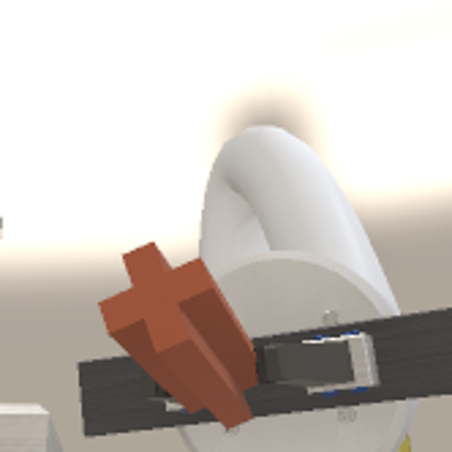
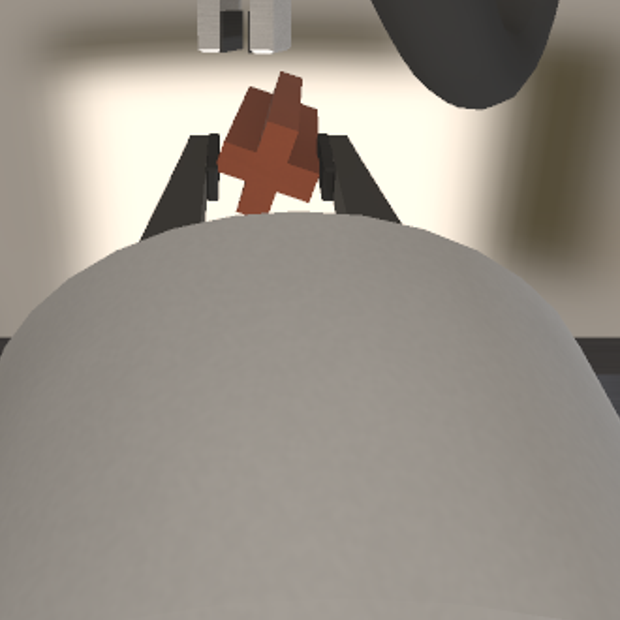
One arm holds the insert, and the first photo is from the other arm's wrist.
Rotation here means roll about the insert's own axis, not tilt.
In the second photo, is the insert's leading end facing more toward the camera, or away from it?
away
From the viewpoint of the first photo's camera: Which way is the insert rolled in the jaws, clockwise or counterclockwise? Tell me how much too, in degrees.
counterclockwise, 18°
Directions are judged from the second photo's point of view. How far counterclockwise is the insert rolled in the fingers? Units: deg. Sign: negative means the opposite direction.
-18
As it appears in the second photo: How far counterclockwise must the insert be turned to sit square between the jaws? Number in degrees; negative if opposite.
+18
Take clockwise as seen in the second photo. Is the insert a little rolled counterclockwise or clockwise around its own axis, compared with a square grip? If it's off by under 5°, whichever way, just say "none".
clockwise
